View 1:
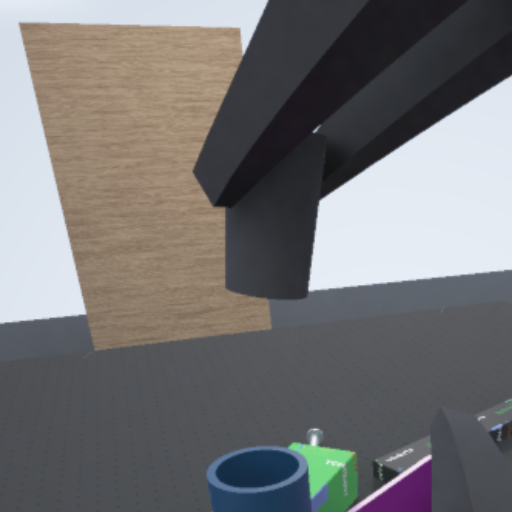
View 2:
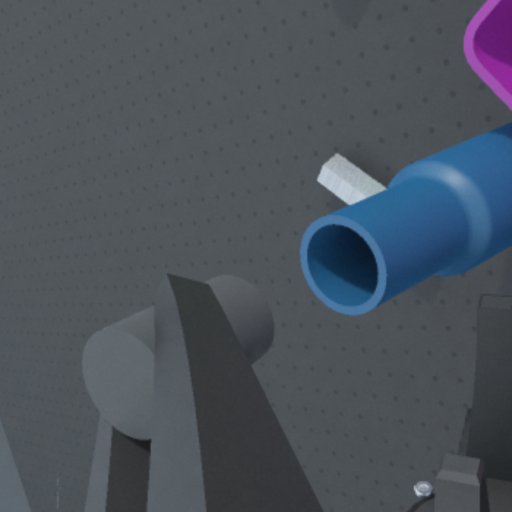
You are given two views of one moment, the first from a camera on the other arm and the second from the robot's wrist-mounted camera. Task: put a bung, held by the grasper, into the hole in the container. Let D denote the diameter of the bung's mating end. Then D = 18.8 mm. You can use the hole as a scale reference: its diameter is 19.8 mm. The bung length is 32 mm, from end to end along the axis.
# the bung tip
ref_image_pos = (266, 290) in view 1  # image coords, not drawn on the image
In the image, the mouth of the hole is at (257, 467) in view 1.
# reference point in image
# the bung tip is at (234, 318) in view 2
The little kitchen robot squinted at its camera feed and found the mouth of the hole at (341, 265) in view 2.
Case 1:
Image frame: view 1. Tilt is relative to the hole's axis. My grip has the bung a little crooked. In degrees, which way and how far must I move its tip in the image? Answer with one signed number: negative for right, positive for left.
-10°

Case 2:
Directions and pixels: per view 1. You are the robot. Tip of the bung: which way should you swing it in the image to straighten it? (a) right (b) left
a

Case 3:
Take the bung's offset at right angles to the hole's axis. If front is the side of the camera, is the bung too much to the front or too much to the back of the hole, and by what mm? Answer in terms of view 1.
Too much to the back, 3.4 mm.

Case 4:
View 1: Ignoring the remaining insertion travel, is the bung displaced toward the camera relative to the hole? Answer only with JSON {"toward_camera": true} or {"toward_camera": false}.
{"toward_camera": false}

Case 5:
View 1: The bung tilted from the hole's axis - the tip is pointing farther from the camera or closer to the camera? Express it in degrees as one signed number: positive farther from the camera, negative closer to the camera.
-2

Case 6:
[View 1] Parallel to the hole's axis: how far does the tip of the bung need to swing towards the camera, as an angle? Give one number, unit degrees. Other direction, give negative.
-2
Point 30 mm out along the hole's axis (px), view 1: (242, 346)
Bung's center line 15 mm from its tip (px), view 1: (271, 218)
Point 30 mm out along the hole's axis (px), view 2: (251, 310)
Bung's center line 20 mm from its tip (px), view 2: (170, 357)
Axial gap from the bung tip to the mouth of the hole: 40.9 mm
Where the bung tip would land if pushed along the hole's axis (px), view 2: (364, 254)
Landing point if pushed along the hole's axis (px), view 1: (284, 458)

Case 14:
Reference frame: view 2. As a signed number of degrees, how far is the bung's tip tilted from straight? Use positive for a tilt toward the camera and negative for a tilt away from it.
-9°

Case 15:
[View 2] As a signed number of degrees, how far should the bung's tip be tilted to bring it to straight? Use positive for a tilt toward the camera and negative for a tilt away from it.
+9°
